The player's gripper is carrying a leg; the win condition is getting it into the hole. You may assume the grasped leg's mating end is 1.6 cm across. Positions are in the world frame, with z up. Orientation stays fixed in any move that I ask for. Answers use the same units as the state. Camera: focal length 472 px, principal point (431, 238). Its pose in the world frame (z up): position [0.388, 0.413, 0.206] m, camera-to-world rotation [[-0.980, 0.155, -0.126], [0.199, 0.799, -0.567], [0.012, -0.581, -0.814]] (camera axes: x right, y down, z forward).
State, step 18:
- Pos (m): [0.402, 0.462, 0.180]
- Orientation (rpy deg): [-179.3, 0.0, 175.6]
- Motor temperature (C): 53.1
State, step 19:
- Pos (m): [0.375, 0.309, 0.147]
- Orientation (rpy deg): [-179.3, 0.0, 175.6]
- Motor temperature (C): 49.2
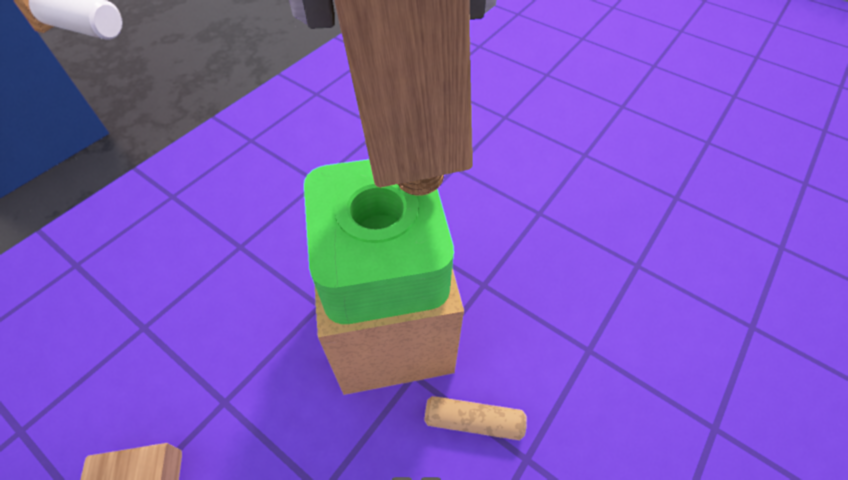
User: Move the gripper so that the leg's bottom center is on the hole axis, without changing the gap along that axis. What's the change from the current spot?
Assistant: [0.015, 0.005, 0.000]
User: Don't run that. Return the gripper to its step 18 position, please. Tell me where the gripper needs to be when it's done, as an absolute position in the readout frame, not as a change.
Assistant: [0.402, 0.462, 0.180]
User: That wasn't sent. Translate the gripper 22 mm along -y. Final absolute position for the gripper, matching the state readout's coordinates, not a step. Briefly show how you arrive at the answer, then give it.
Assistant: Now at [0.375, 0.309, 0.147]
Move by [0.000, -0.022, 0.000]
x: 0.375 + 0.000 = 0.375
y: 0.309 - 0.022 = 0.287
z: 0.147 + 0.000 = 0.147
Final answer: [0.375, 0.287, 0.147]
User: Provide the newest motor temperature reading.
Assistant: 49.2 C
